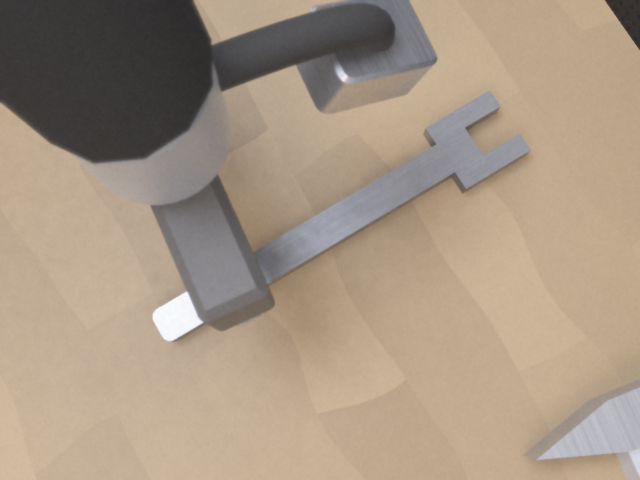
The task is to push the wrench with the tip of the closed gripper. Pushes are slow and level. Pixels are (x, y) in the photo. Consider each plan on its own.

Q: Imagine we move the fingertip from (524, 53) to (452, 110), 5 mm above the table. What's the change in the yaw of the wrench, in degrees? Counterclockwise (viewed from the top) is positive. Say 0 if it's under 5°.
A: 0

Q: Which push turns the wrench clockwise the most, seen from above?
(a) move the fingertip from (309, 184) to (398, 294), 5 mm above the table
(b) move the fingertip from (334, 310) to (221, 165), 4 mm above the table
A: (b)

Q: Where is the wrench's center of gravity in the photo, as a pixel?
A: (354, 214)

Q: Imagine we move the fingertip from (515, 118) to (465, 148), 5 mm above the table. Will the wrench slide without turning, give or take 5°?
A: Yes

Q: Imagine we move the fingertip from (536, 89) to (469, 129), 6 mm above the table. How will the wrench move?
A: It slides along with almost no turn.

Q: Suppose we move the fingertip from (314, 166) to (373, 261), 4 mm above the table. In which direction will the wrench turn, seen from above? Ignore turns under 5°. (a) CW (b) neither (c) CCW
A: c

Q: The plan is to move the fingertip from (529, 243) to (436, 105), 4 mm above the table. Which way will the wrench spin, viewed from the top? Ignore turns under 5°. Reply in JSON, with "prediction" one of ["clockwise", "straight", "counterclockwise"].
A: {"prediction": "counterclockwise"}

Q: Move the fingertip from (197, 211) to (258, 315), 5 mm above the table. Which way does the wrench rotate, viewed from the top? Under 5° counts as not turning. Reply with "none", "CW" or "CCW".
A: CCW

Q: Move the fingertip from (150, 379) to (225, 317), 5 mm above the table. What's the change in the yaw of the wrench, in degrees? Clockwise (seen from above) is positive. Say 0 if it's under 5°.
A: 0
